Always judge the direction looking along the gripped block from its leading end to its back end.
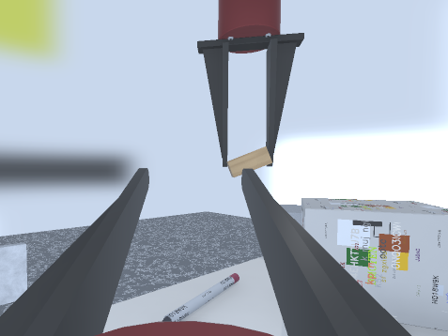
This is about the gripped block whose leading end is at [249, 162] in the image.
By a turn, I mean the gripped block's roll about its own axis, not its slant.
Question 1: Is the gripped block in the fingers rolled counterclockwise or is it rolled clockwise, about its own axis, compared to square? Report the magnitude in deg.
counterclockwise, 21.7°
